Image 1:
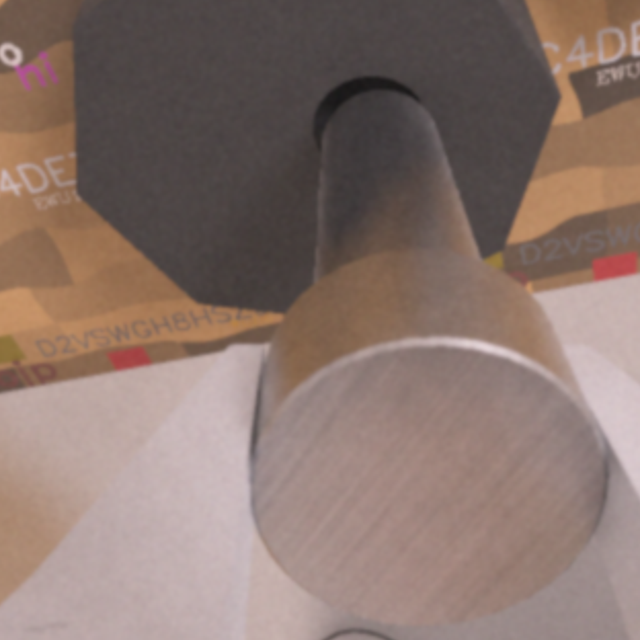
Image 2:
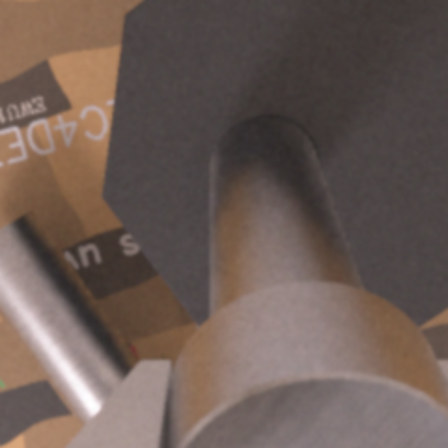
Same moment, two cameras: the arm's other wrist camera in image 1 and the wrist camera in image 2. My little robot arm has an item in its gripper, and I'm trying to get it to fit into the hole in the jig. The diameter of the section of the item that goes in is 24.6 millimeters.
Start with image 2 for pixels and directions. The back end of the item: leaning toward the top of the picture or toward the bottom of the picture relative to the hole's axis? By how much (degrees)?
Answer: down, 16°

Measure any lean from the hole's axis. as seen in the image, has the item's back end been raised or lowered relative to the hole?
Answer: it's been lowered.

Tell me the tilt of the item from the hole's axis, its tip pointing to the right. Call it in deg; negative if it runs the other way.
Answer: -1

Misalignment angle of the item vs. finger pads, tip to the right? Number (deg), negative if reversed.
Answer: -1
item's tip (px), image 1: (380, 148)
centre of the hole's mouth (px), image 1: (369, 127)
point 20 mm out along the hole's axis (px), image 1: (373, 180)
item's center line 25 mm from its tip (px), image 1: (385, 188)
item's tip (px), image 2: (263, 169)
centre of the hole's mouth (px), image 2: (270, 167)
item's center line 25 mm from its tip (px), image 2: (270, 209)
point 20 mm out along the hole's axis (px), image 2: (274, 172)
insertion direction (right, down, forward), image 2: [0.00, -0.23, 0.97]
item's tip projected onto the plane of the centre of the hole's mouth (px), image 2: (262, 167)
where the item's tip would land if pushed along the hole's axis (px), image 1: (378, 127)

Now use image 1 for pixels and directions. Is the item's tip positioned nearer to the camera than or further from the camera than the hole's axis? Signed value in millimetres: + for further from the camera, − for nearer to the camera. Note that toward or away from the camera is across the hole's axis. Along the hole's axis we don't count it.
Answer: 0.3
